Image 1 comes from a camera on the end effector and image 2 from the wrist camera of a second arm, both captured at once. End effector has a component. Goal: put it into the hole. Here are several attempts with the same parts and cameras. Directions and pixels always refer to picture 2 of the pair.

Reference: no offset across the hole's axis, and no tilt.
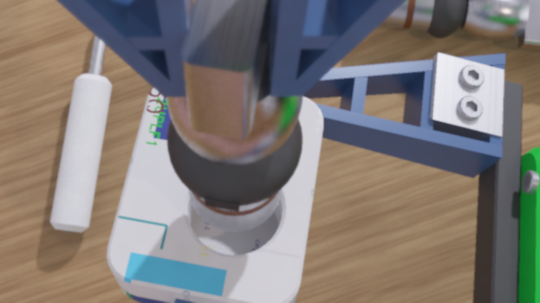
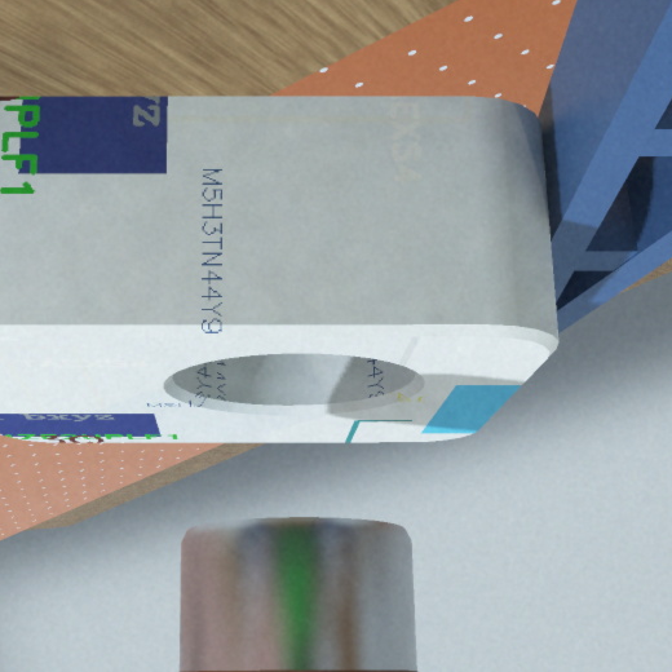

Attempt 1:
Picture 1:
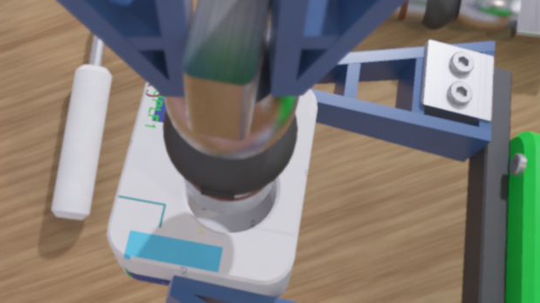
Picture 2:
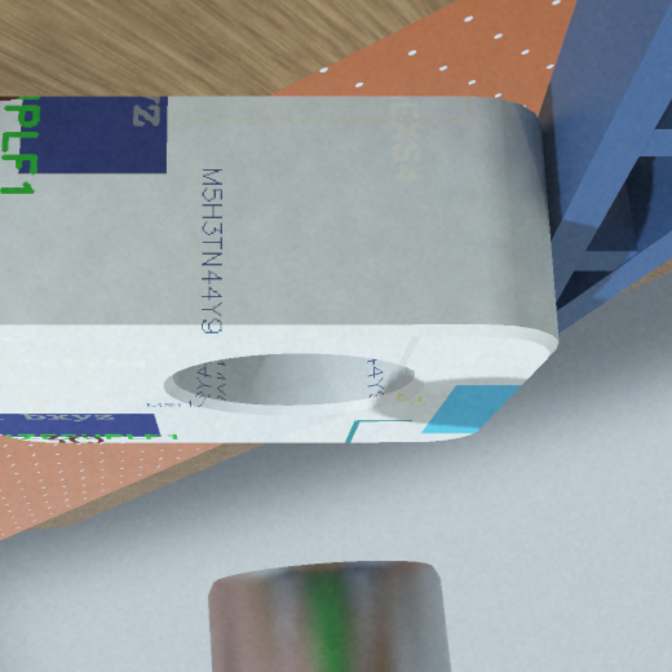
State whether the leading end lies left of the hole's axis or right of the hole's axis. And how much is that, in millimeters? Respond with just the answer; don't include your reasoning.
2 mm right

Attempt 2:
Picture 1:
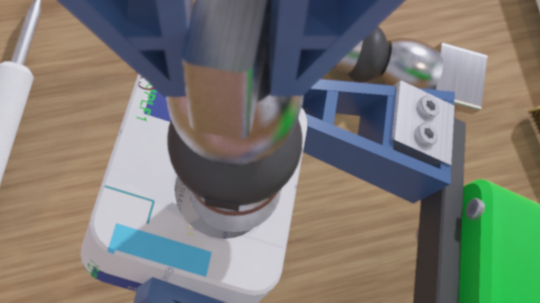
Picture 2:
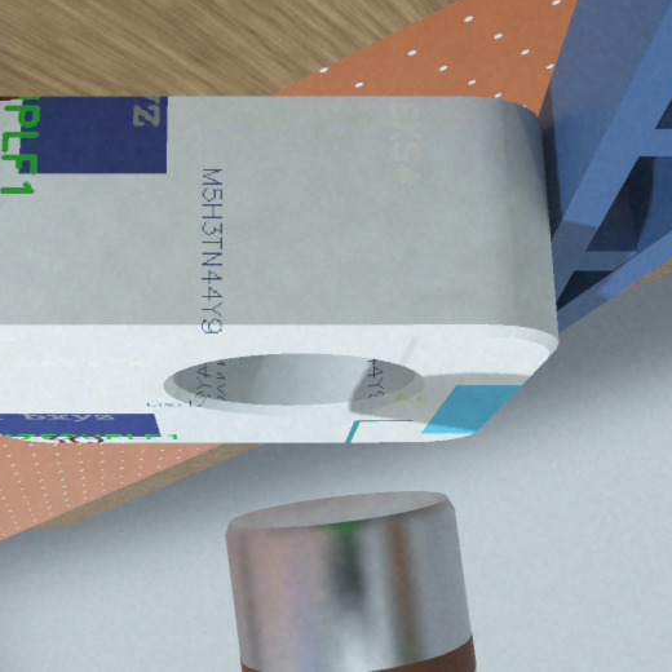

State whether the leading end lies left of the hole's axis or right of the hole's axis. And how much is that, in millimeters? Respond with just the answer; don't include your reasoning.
3 mm right

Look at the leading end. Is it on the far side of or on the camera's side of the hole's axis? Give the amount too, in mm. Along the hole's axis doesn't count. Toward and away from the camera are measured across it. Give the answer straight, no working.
1 mm to the camera's side

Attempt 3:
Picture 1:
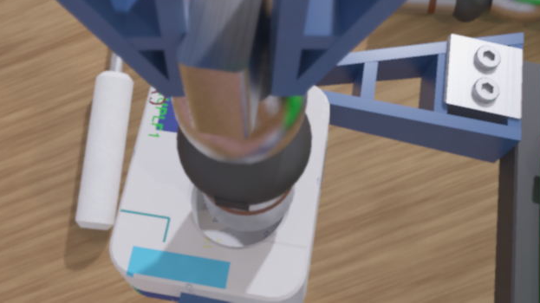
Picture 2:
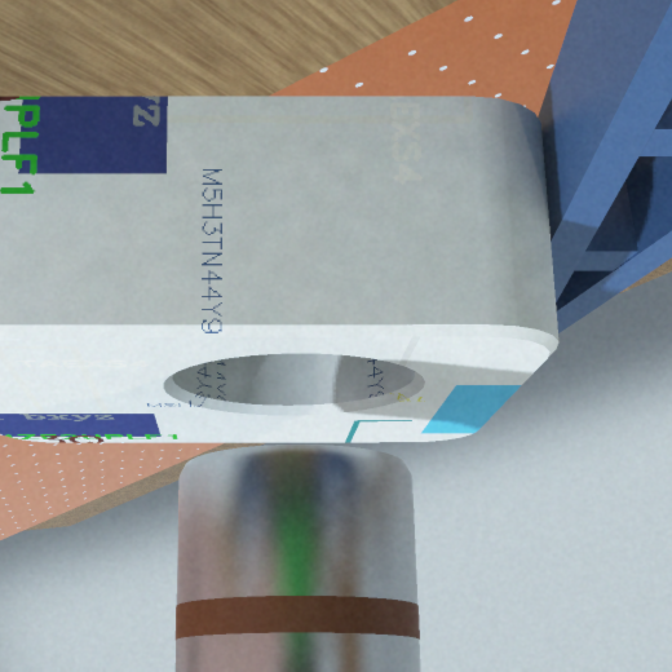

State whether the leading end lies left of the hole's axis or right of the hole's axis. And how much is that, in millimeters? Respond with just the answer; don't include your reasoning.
0 mm

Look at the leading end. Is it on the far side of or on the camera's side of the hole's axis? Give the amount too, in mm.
2 mm to the camera's side

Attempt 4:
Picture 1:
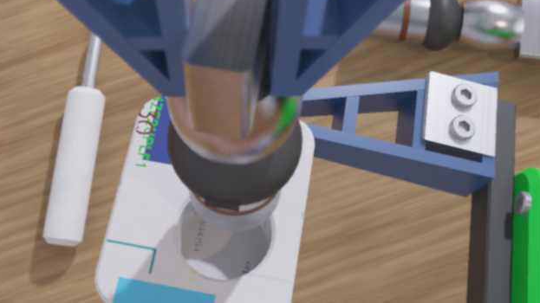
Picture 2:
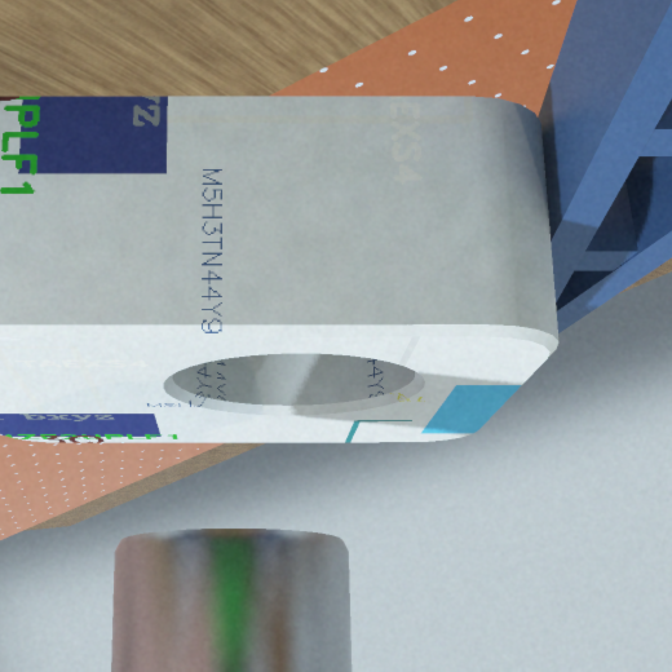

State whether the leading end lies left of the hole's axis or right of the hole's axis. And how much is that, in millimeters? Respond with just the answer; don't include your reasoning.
5 mm left

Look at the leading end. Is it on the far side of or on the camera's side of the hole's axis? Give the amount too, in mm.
1 mm to the camera's side

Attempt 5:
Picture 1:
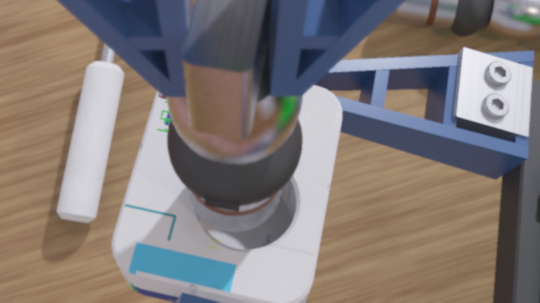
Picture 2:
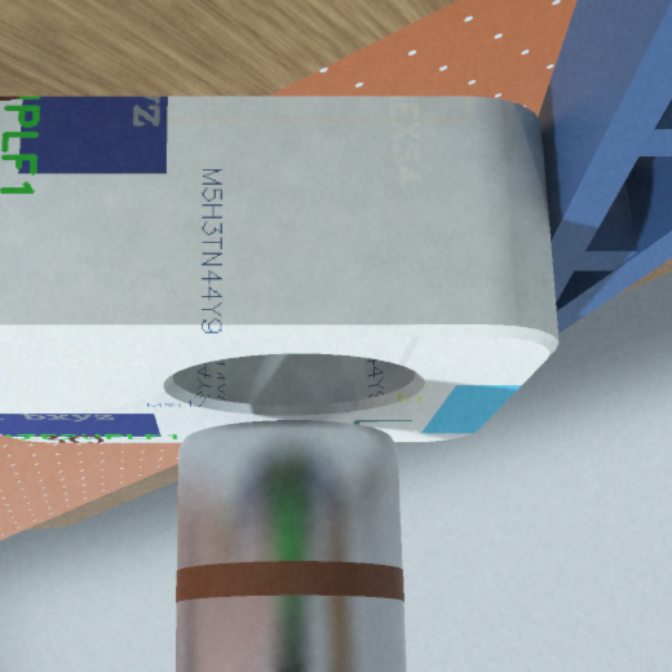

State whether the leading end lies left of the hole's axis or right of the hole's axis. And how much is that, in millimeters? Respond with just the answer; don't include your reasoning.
1 mm left

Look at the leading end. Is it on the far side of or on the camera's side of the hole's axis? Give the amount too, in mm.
2 mm to the far side
